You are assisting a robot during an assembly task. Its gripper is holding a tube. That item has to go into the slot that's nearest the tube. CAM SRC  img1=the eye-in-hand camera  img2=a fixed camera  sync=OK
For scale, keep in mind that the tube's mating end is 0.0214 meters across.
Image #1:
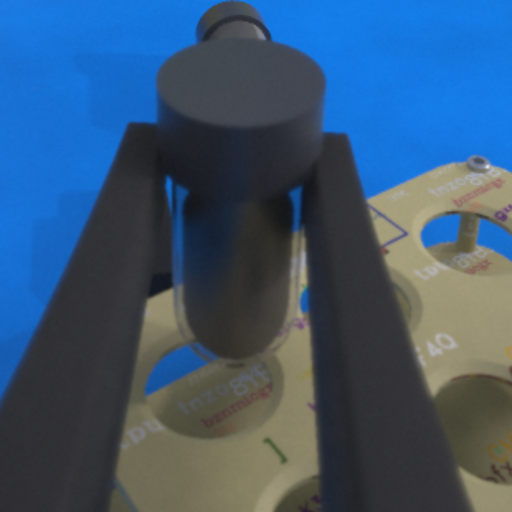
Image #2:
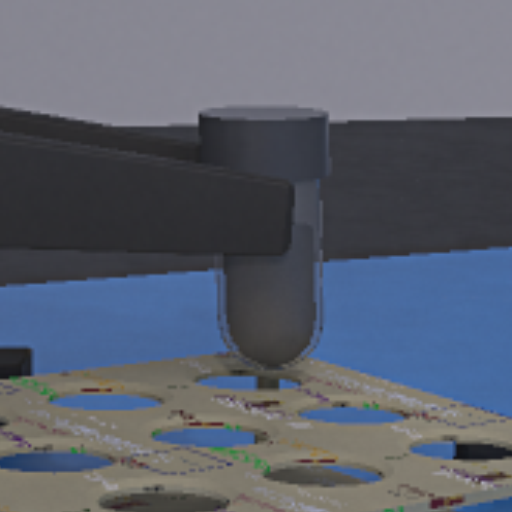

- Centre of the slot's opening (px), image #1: (209, 379)
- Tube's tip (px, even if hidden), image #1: (235, 345)
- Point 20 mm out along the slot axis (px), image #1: (212, 285)
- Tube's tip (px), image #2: (273, 368)
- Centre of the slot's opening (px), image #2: (248, 376)
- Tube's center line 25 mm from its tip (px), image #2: (268, 252)
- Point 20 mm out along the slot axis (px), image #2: (250, 285)
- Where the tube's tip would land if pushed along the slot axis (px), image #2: (272, 381)
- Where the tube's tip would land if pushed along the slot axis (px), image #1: (234, 358)

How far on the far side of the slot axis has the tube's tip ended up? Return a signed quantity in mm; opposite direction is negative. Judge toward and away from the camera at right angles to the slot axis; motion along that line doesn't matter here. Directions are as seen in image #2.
-4.2

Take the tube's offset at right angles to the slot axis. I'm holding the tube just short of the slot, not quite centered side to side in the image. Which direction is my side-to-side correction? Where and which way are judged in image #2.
Leftward.

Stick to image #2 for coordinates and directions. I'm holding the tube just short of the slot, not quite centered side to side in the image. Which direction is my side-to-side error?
Rightward.

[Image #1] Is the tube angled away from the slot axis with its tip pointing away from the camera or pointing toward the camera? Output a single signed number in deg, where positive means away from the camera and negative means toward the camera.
3

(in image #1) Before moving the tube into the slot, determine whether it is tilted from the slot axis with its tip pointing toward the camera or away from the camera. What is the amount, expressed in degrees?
Away, 3 degrees
